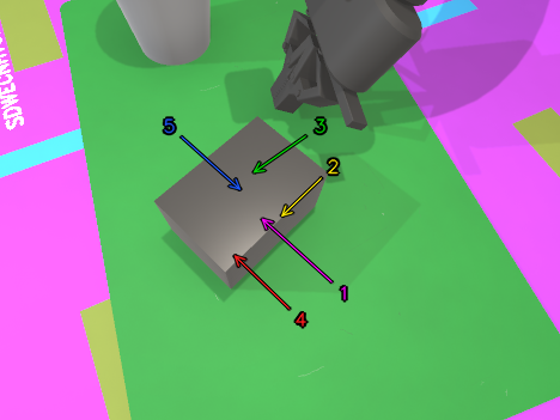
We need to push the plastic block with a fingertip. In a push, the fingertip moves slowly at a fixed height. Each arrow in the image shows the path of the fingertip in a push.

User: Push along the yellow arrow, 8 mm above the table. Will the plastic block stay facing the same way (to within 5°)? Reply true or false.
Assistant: false
